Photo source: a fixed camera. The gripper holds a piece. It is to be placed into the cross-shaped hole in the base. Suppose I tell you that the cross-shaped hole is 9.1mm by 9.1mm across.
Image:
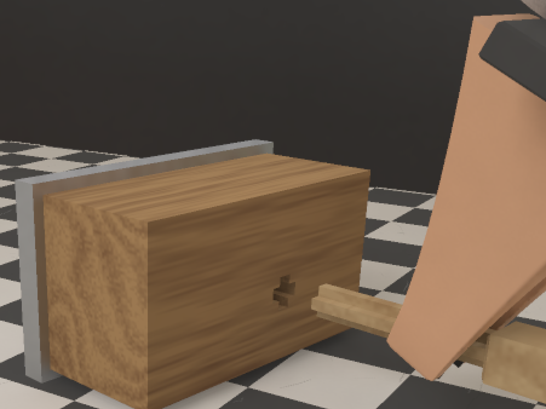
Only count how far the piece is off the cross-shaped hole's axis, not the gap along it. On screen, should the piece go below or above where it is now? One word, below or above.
below

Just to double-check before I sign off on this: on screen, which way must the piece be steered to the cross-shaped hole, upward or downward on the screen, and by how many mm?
Downward, 0.8 mm

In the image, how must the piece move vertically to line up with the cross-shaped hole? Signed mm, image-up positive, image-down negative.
-0.8 mm
